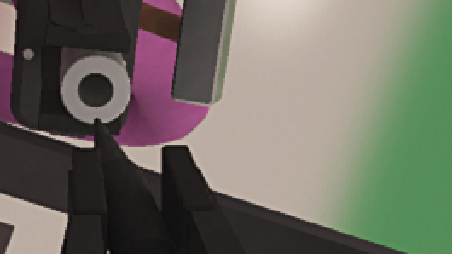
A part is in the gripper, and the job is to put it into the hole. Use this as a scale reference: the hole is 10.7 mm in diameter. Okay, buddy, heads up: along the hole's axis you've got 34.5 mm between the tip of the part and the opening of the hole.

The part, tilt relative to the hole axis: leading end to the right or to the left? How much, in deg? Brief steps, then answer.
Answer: Leading end at [97, 121]
50 mm back along its center line: [120, 188]
If it were straight, that would be at [105, 189]
The difference has a component of 14.9 px to the right
At about 4.92 px/mm, that's 14.9 / 4.92 = 3.0 mm
Its rear end leans asin(3.0 / 50) = 3° that way, so its leading end points to the left
Answer: 3 degrees left
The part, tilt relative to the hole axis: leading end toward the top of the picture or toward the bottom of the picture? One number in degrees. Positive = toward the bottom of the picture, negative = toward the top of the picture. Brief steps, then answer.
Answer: Leading end at [97, 121]
50 mm back along its center line: [120, 188]
If it were straight, that would be at [105, 189]
The difference has a component of 0.5 px toward the bottom of the picture
At about 4.59 px/mm, that's 0.5 / 4.59 = 0.1 mm
Its rear end leans asin(0.1 / 50) = 0° that way
Answer: 0
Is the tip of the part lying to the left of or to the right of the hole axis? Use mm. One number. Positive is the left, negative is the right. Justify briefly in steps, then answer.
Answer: Leading end at [97, 121], hole at [95, 90]
Gap along the axis ≈ 34.5 mm
Pushed straight in, it lands at [93, 89]
Its miss has a component of 2.6 px to the left
Scale that way ≈ 3.35 px/mm
Offset = 2.6 / 3.35 = 0.8 mm
Answer: +0.8
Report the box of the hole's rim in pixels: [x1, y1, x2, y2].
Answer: [77, 72, 113, 107]
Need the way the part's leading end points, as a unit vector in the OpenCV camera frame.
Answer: [-0.16, -0.37, 0.92]
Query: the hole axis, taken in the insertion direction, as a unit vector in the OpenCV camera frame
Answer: [-0.10, -0.37, 0.92]
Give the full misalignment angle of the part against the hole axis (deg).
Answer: 3
